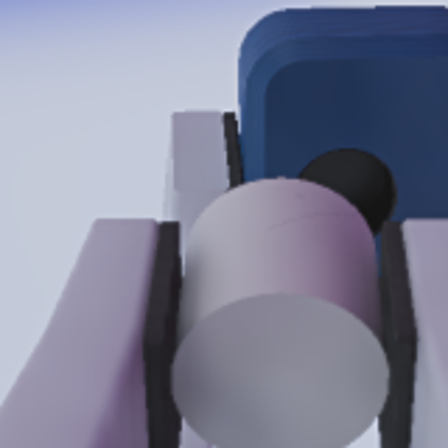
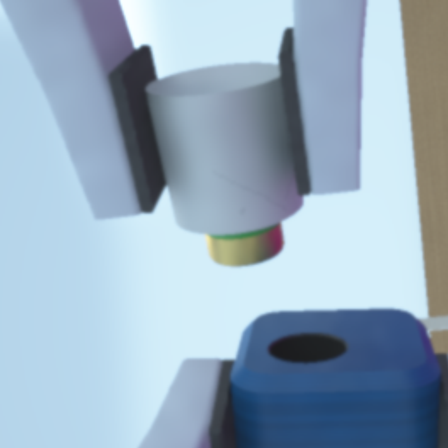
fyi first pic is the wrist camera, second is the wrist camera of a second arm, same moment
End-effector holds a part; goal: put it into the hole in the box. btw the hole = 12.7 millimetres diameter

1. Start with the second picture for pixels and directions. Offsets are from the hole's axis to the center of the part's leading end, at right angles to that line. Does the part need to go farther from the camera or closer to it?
Closer to the camera, by 4.6 mm.
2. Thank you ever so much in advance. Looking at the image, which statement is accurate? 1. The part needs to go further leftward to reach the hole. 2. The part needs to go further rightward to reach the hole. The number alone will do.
2
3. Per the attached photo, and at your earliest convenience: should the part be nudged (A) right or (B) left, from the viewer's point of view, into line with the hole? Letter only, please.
A
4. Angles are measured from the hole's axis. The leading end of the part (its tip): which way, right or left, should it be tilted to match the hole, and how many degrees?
Left, 6°
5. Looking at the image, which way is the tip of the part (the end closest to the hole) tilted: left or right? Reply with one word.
right
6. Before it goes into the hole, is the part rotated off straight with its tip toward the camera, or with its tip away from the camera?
It's rotated with its tip away from the camera.
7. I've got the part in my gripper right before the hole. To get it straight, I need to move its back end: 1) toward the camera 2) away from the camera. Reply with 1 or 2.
2
